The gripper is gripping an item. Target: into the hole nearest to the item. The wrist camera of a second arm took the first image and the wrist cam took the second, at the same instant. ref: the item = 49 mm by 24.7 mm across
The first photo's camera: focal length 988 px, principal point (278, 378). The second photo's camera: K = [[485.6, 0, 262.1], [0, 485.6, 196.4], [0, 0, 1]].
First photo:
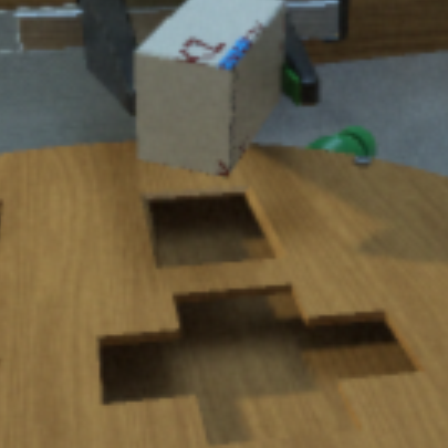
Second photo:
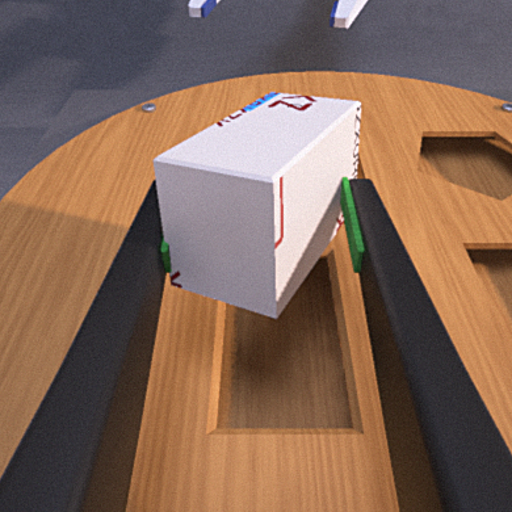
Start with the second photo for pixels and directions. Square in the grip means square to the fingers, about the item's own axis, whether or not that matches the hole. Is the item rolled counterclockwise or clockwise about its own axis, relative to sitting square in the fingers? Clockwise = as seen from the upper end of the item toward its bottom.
Clockwise
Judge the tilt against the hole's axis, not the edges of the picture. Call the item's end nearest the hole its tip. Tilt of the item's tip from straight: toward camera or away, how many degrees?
Toward, 11°
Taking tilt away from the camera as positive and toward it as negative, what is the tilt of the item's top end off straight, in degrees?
+11°
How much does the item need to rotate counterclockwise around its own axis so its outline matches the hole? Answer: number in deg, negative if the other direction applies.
27
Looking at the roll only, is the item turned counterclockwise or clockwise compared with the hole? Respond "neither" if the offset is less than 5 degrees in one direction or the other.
Clockwise
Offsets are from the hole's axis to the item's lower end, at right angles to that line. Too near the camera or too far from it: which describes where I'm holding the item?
Too far from it.
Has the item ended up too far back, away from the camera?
Yes
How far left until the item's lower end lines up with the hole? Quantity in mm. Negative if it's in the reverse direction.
-2.4
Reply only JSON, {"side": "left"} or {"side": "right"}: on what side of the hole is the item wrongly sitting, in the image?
{"side": "left"}
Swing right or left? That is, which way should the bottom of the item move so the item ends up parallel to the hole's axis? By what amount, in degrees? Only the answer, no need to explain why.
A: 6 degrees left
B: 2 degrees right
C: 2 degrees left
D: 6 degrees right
C
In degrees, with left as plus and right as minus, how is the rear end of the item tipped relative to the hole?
+2°
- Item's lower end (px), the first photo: (213, 129)
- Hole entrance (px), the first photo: (208, 222)
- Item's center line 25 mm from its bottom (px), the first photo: (214, 40)
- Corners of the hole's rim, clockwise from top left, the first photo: (146, 194), (245, 187), (279, 255), (163, 264)
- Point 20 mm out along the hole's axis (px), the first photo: (205, 155)
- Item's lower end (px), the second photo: (273, 243)
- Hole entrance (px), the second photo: (281, 324)
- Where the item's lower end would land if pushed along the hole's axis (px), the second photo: (272, 317)
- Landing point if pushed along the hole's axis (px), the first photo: (217, 225)
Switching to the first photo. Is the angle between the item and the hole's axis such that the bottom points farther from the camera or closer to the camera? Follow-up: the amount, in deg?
Farther, 11 degrees
